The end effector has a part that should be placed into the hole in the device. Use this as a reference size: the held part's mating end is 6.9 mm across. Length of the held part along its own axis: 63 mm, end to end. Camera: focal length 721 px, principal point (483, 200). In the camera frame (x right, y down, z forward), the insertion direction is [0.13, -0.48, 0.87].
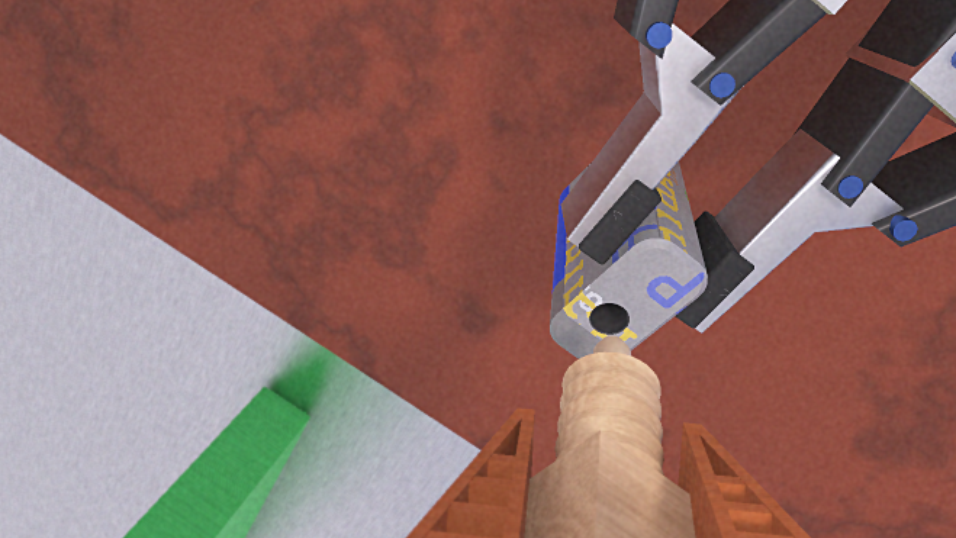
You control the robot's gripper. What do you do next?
Tilt the part's back end 3° right, pivoting on its tip. Shift the part 6 mm to the far side. Then guide it straight in.
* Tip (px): (612, 344)
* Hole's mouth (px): (609, 319)
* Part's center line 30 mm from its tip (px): (607, 478)
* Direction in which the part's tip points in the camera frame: [0.18, -0.50, 0.85]
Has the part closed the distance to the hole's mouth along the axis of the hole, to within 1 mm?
No
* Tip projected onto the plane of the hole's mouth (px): (610, 295)
